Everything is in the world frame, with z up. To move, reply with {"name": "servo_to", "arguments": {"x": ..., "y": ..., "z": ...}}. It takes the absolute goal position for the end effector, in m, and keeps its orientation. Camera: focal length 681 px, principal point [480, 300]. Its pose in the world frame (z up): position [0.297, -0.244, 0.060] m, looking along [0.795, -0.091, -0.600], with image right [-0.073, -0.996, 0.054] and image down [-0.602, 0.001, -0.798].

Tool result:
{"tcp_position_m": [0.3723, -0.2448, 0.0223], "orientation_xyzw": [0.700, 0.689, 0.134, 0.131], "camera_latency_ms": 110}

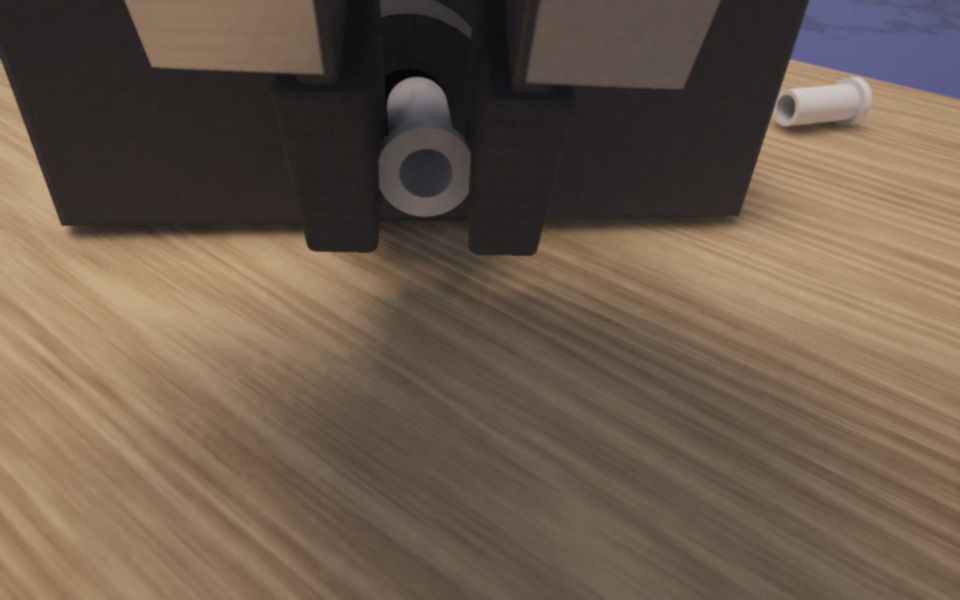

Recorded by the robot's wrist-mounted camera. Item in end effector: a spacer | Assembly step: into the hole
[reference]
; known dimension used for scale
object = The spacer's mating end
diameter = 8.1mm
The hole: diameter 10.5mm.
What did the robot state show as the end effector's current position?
[0.3723, -0.2448, 0.0223]

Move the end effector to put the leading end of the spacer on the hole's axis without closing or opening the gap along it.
{"name": "servo_to", "arguments": {"x": 0.3722, "y": -0.2437, "z": 0.0222}}
